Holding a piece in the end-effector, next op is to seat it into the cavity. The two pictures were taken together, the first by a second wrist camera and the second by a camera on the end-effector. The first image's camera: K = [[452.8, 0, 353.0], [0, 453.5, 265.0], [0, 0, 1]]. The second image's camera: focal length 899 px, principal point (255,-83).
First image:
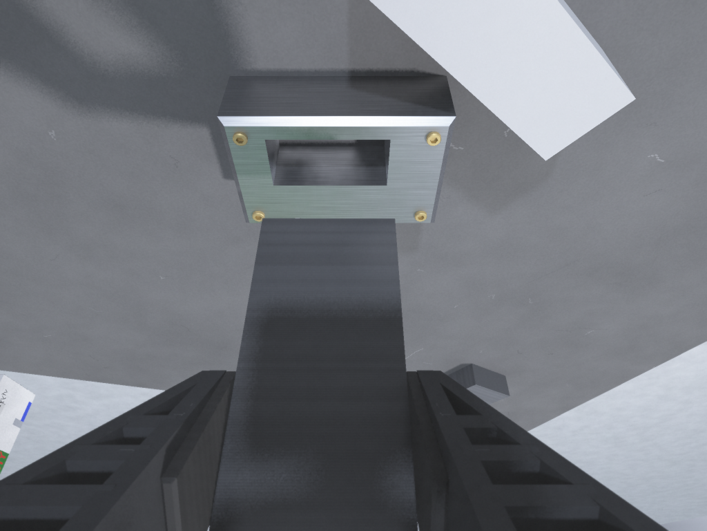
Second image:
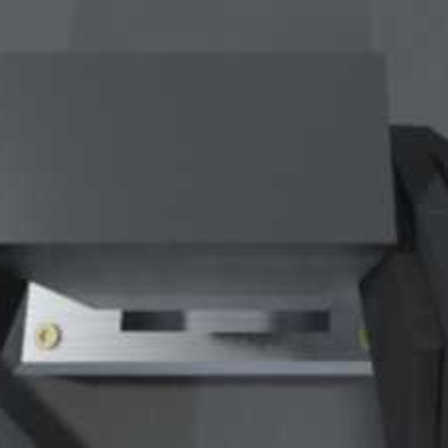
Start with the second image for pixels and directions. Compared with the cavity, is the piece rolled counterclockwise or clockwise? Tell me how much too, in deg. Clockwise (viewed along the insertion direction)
0°
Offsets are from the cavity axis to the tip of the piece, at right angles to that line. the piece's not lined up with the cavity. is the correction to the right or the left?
to the right
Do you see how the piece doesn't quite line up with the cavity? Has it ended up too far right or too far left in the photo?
It's ended up too far left.
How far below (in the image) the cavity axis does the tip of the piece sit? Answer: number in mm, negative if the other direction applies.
0
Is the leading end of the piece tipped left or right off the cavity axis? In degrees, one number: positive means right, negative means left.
0
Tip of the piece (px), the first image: (329,237)
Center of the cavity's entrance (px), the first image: (328,163)
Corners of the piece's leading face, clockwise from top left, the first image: (262,218), (395,218), (391,254), (270,254)
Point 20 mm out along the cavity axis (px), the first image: (326,213)
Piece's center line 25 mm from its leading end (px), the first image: (326,323)
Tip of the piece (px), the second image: (211,256)
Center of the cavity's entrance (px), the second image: (225,277)
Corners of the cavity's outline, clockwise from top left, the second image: (126,224), (326,224), (330,331), (119,331)
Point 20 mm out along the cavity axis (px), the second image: (221,263)
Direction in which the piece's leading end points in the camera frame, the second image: [0.00, 0.46, 0.89]
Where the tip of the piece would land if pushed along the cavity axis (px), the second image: (218,276)
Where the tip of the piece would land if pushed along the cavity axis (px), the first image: (333,164)
